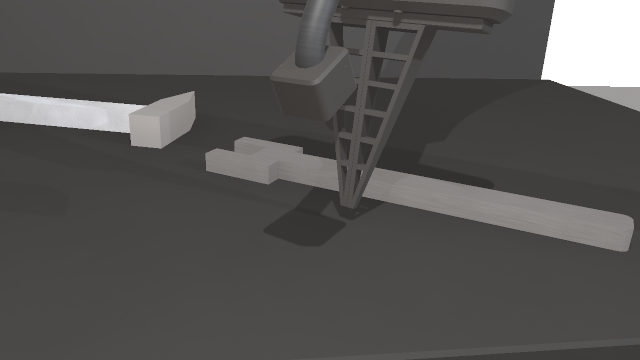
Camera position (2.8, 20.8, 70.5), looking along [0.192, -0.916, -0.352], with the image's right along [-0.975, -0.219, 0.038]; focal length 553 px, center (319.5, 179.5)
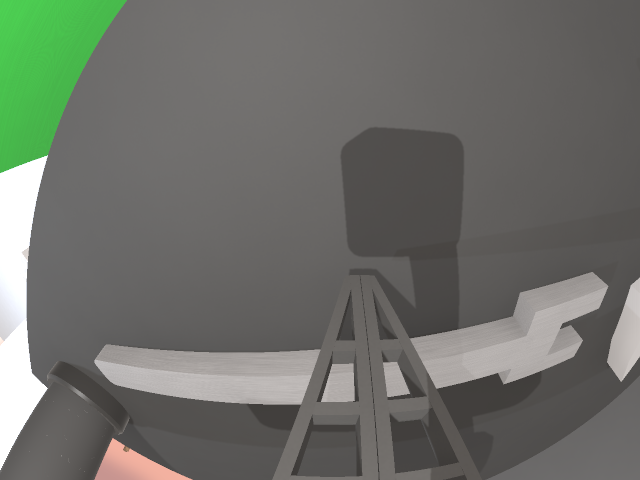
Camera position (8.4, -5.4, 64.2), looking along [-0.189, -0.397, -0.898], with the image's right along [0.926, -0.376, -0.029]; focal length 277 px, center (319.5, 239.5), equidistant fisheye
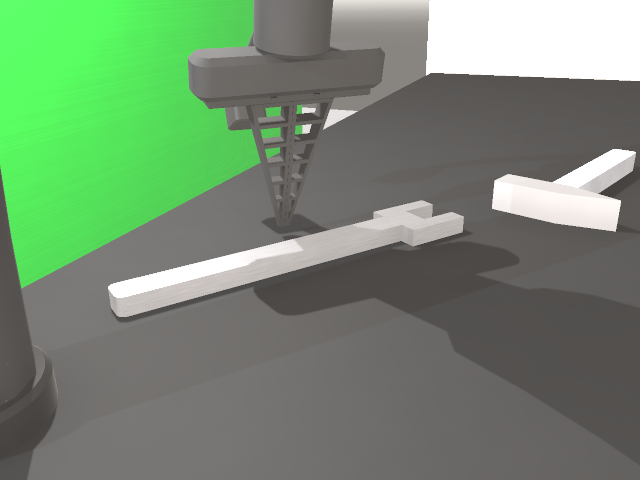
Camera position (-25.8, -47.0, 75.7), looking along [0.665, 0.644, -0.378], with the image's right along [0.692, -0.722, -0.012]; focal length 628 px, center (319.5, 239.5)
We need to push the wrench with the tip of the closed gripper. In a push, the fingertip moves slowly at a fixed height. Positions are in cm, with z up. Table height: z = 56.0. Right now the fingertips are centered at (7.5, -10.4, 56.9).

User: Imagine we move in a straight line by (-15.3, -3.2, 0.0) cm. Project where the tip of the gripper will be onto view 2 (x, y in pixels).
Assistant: (132, 383)

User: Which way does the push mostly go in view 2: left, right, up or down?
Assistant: left

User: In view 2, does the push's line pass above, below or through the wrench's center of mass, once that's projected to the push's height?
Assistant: Above it

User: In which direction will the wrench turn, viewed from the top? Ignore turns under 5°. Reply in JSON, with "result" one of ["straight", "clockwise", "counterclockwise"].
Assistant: {"result": "counterclockwise"}

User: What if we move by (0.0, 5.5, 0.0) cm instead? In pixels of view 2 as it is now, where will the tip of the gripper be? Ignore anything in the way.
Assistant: (287, 108)

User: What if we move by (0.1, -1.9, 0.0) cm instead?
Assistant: (378, 318)

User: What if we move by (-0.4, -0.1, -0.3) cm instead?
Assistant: (348, 280)

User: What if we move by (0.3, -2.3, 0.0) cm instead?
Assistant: (386, 325)
